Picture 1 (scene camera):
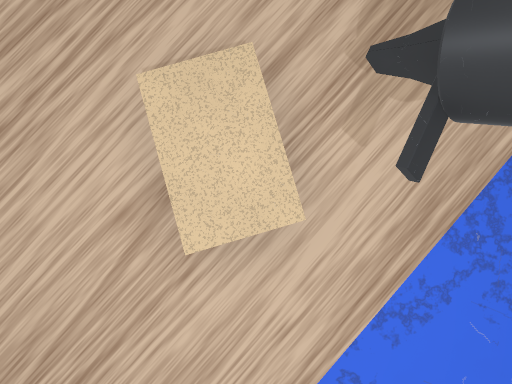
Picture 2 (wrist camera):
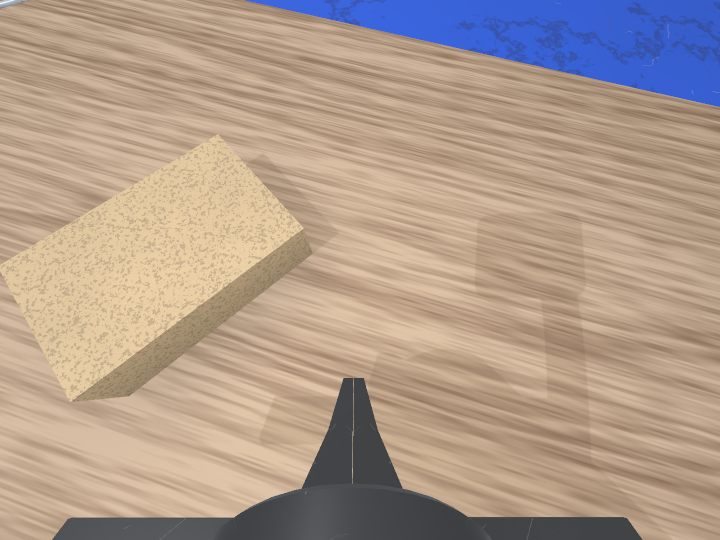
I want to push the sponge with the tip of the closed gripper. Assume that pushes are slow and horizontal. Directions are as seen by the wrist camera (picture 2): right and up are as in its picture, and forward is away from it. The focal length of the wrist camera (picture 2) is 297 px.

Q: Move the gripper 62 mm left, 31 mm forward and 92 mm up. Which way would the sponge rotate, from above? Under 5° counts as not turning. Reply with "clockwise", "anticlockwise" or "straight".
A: anticlockwise
